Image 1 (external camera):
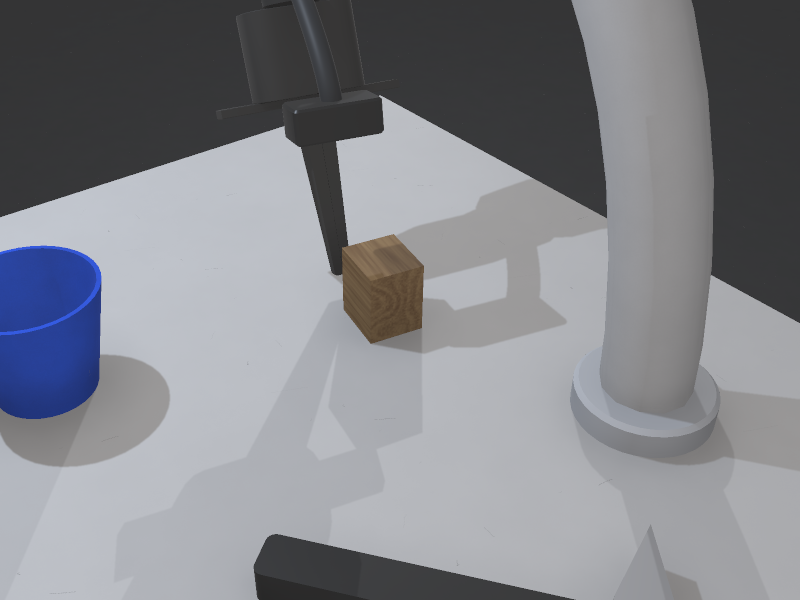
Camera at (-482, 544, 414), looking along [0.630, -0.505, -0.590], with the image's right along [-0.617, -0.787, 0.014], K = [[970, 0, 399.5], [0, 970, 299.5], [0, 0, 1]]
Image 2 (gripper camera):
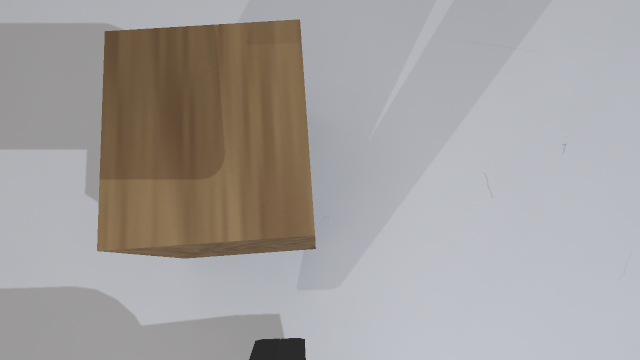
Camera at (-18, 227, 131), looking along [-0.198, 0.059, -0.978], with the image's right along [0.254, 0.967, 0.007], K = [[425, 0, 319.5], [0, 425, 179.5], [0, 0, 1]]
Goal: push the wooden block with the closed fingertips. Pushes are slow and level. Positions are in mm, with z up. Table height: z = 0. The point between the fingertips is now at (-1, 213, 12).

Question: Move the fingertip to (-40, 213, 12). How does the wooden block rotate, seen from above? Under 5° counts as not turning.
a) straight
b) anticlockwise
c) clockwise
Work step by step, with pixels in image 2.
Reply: The push goes from (281, 348) to (248, 205).
In image 2, it goes mostly up.
The center of mass is at (231, 161). Projected to the push's height, it's at (241, 174).
The push's line passes through the center of mass.
Pushing up, through the center of mass, slides it with almost no turn.
Answer: a
